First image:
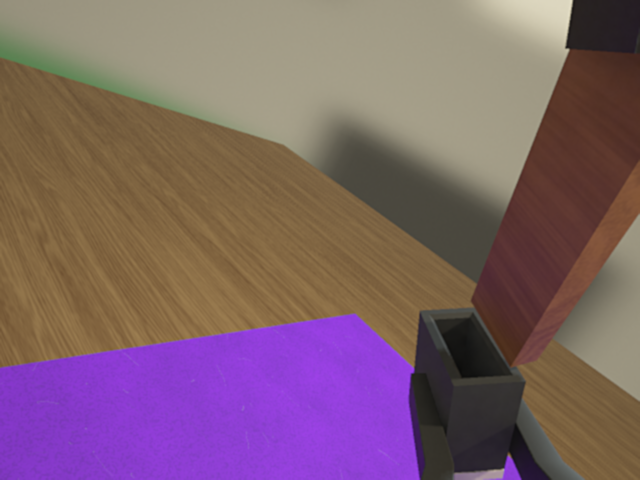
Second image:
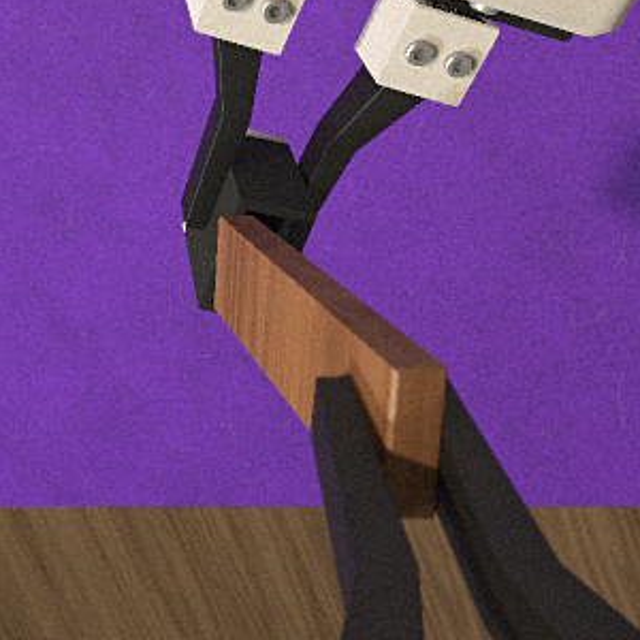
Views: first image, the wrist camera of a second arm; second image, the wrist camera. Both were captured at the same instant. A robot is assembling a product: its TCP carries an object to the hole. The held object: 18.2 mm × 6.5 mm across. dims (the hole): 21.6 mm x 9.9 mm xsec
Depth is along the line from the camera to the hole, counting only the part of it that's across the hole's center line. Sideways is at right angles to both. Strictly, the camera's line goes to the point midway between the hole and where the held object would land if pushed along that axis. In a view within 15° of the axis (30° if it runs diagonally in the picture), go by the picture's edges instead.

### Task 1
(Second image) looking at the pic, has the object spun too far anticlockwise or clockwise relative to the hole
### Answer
anticlockwise

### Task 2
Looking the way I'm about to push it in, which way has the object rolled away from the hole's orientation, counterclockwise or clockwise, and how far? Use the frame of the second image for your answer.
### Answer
Counterclockwise, 10°.

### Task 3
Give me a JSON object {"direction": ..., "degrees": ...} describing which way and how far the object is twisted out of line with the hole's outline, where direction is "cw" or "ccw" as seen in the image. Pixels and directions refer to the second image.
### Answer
{"direction": "ccw", "degrees": 10}

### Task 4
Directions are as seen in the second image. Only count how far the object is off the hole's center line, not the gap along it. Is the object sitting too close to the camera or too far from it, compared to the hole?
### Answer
Too close

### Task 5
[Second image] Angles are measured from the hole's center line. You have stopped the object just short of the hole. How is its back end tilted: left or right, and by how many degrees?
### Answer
Right, 11°

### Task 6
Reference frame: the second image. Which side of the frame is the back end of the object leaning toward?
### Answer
Right

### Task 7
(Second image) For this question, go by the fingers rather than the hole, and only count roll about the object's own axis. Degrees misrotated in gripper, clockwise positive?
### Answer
+4°

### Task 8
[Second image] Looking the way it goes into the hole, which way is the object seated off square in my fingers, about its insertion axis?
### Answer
Clockwise

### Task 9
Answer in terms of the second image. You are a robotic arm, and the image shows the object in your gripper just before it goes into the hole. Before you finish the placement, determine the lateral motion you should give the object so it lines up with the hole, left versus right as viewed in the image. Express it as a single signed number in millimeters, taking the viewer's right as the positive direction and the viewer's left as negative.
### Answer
+4 mm

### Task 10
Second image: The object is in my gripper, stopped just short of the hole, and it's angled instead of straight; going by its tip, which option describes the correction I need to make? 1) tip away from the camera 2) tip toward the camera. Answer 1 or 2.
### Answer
2

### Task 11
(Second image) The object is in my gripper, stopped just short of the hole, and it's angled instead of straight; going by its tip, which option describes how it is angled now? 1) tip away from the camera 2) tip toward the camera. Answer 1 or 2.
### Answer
1
